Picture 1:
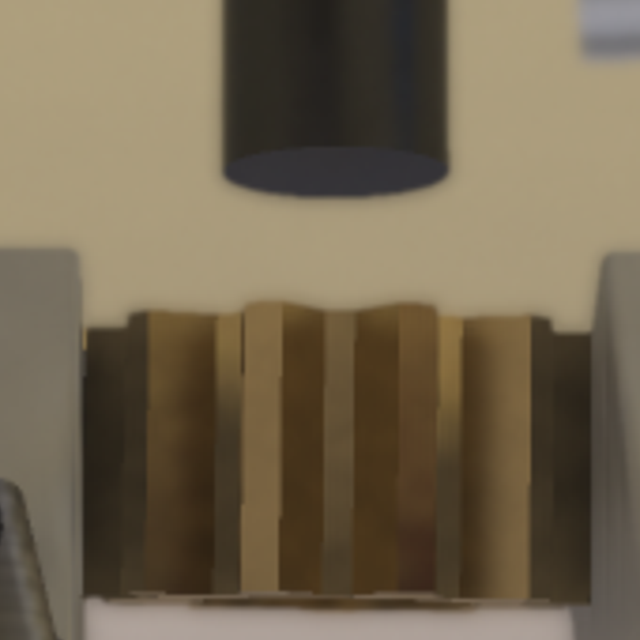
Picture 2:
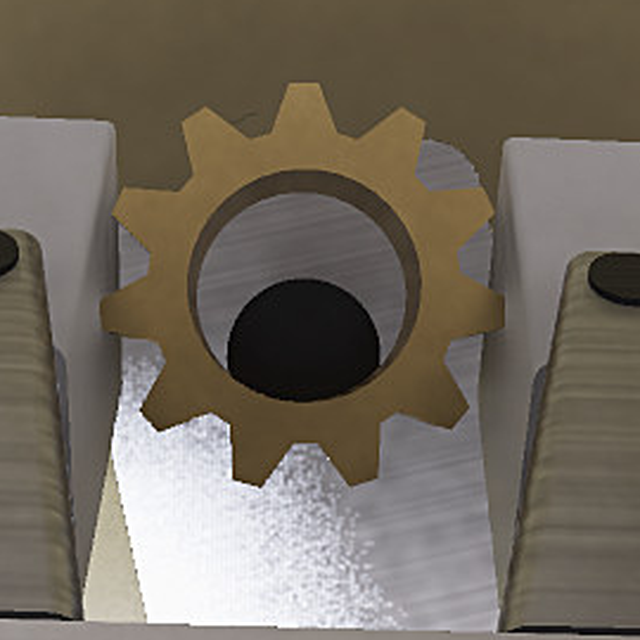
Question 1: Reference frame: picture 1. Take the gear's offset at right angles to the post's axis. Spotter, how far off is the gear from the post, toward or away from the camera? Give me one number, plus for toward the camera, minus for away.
-4.3 mm
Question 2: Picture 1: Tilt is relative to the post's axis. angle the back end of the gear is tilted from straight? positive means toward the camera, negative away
-3°
